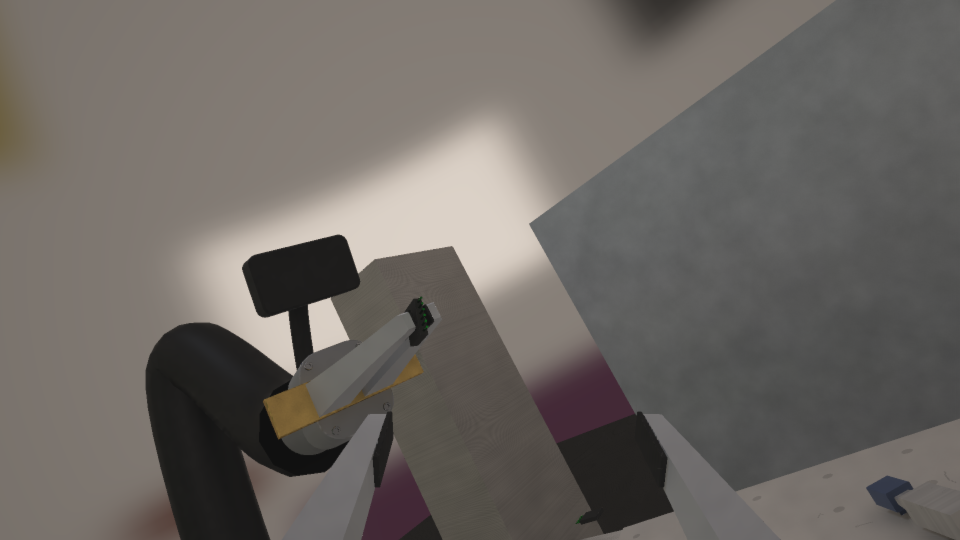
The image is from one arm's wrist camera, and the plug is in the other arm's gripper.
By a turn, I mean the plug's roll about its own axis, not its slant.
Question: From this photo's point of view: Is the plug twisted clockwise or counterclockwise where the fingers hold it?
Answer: clockwise

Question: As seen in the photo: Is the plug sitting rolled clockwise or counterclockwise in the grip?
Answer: clockwise

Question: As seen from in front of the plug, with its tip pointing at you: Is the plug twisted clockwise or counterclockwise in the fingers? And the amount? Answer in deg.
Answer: clockwise, 15.4°
